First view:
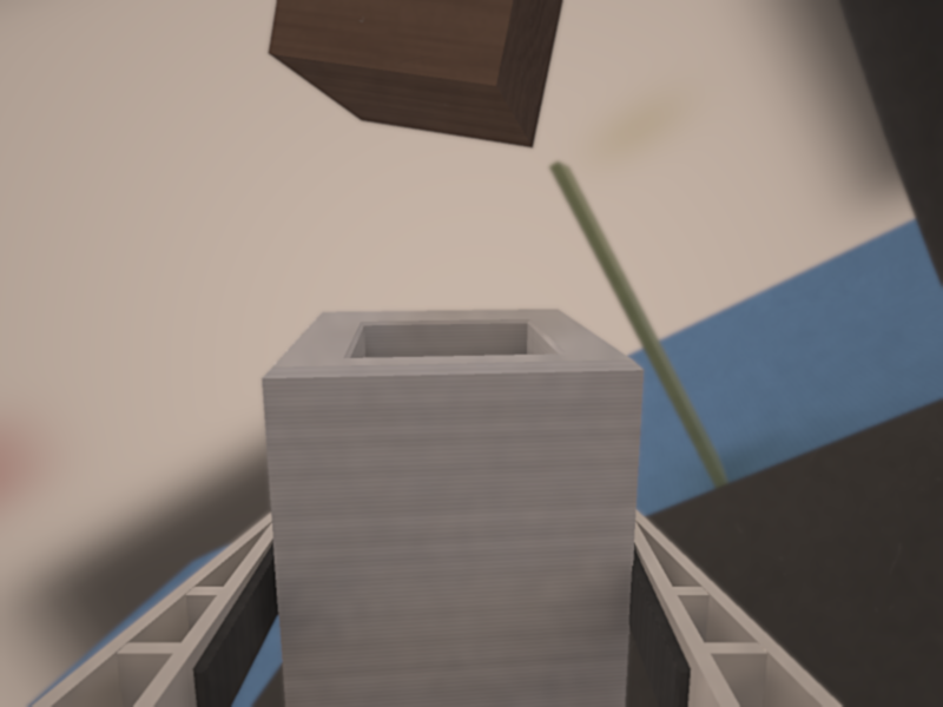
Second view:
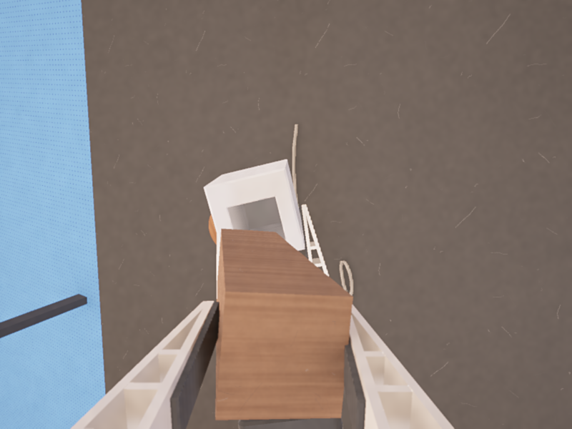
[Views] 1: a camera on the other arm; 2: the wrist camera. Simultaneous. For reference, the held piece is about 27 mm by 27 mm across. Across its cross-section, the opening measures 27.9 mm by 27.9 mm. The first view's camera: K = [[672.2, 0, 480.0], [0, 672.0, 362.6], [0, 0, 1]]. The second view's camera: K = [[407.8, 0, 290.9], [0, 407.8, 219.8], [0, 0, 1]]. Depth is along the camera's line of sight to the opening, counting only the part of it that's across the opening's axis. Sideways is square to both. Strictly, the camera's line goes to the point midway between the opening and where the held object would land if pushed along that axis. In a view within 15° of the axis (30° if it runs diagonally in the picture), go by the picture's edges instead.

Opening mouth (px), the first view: x=451, y=335
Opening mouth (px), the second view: x=257, y=225
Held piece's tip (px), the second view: x=246, y=257
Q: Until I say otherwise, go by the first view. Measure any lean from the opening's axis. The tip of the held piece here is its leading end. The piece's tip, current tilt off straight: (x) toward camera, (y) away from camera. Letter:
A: x
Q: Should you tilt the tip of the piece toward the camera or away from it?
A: away
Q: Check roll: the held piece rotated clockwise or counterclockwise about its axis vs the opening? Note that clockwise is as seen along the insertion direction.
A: Clockwise
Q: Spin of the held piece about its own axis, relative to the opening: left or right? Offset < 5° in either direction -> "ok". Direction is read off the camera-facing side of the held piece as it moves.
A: Left
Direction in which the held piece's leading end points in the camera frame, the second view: [-0.18, -0.09, 0.98]
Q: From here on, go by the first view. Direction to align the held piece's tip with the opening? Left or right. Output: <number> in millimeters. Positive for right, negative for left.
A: 4
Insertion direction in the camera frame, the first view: [0.00, 0.98, 0.22]
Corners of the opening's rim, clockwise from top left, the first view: x=364, y=322, x=527, y=319, x=562, y=353, x=348, y=357
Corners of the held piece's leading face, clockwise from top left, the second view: x=221, y=228, x=275, y=231, x=271, y=284, x=217, y=282
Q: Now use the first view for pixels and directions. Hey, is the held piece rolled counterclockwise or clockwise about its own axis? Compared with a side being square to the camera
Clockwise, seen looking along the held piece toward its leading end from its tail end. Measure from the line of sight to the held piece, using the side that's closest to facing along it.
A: Clockwise
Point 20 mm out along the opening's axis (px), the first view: x=449, y=199
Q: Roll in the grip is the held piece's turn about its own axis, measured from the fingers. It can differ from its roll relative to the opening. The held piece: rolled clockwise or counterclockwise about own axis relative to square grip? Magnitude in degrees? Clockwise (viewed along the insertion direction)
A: Clockwise, 5°
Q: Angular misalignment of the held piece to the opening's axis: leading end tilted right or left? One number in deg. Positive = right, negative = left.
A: -12
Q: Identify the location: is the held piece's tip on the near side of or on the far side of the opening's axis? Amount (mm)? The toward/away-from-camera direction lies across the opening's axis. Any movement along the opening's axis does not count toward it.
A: Near side, 8 mm
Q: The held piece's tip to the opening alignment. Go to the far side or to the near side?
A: Far side
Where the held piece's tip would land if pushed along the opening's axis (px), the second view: x=252, y=239
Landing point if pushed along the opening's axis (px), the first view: x=420, y=346
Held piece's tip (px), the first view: x=416, y=106
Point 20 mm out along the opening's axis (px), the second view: x=253, y=234
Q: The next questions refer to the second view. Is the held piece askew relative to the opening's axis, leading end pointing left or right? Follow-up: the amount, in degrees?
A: Left, 7°
